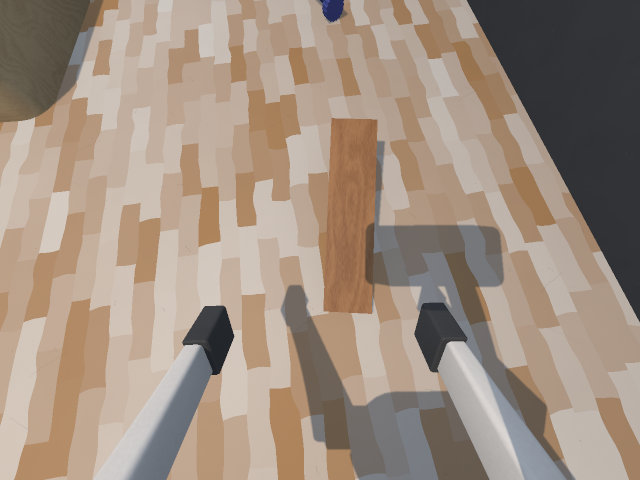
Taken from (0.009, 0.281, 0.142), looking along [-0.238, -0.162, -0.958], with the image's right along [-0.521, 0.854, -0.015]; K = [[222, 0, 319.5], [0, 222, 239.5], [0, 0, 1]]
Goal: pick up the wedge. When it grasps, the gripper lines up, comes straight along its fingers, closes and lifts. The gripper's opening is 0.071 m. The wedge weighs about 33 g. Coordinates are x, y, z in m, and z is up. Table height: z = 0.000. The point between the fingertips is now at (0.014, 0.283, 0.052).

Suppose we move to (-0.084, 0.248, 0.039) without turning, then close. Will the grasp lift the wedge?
No

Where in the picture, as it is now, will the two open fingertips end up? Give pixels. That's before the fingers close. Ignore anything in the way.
(295, 130) and (420, 127)

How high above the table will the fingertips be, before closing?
0.039 m

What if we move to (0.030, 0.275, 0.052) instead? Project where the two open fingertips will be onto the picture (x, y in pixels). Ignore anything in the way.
(184, 349) and (376, 347)

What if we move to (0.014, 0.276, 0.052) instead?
(215, 310) and (399, 308)
